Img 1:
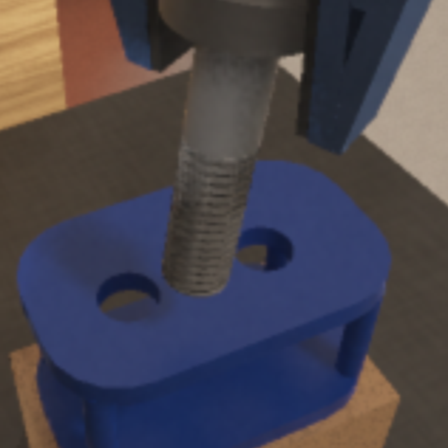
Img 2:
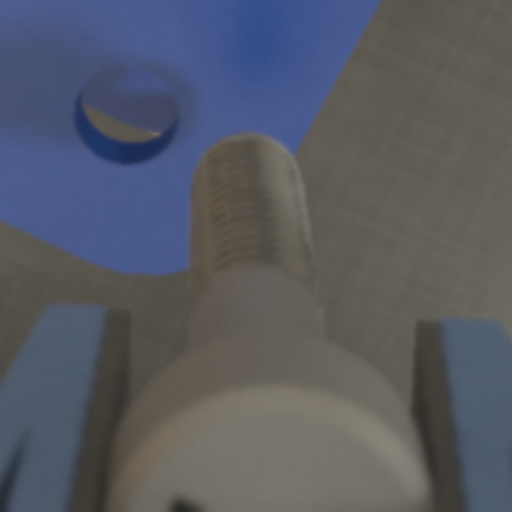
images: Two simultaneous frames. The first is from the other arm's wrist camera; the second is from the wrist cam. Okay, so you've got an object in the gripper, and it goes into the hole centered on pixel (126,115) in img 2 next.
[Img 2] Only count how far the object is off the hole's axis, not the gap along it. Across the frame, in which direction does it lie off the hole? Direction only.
right

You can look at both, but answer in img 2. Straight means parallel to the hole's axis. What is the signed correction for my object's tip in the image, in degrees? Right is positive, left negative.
3°

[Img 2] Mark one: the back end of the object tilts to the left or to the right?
right

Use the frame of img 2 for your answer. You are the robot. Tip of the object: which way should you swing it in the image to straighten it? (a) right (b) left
a

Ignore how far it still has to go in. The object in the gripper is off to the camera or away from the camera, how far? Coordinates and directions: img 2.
To the camera, 2.5 mm.

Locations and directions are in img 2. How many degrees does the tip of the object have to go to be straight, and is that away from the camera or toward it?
6°, toward the camera

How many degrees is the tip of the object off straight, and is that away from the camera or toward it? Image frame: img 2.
6°, away from the camera
